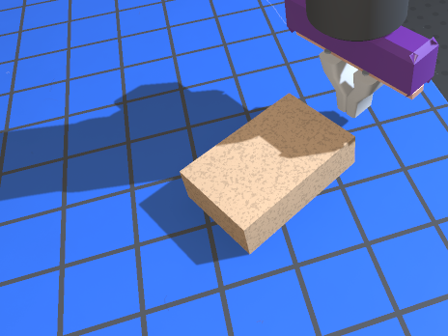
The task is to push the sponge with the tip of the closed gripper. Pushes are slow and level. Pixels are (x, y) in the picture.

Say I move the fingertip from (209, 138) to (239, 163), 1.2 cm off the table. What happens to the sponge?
It slides, and turns counterclockwise by about 5° (seen from above).
